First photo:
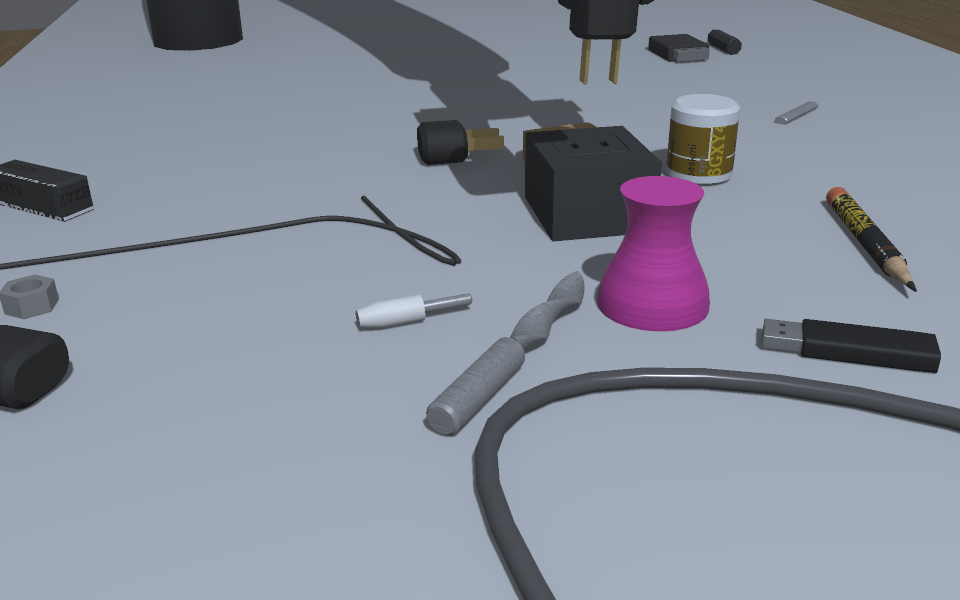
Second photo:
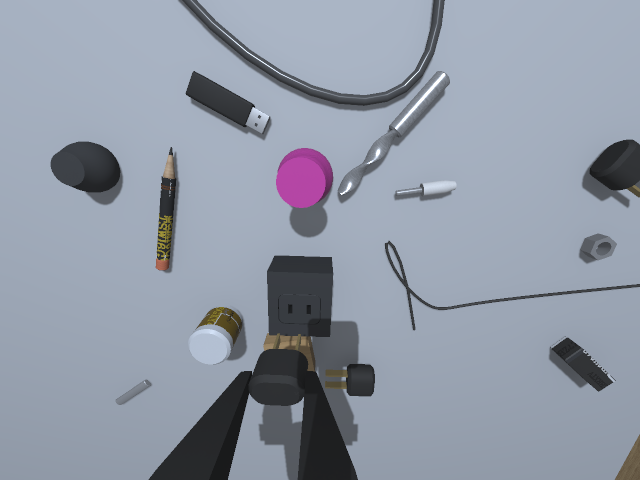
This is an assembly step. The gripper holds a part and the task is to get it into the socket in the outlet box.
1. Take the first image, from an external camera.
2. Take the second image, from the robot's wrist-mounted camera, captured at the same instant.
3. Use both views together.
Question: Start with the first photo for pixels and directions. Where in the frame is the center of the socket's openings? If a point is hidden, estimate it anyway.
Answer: [588, 144]
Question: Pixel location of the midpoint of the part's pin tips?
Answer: [598, 82]
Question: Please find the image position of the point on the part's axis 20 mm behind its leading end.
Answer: [602, 32]
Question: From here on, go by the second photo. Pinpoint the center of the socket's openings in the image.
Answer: [299, 309]
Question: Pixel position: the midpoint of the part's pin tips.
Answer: [289, 337]
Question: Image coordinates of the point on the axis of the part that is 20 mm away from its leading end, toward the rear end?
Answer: [283, 361]
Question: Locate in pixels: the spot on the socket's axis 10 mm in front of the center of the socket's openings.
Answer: [298, 317]
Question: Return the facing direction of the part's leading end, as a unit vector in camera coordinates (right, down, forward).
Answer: [0.05, -0.30, 0.95]
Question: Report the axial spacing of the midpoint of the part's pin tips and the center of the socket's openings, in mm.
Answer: 24.7
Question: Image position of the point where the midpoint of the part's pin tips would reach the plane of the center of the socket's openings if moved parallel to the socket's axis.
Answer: [293, 314]
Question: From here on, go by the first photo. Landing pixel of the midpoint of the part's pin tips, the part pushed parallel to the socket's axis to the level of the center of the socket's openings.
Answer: [595, 140]
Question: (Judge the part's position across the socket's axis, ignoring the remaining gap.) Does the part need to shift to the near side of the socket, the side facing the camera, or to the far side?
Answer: near
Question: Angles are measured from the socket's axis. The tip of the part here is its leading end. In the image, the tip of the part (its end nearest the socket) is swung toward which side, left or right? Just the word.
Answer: left
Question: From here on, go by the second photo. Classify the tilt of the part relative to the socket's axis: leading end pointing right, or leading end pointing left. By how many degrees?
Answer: 2° right
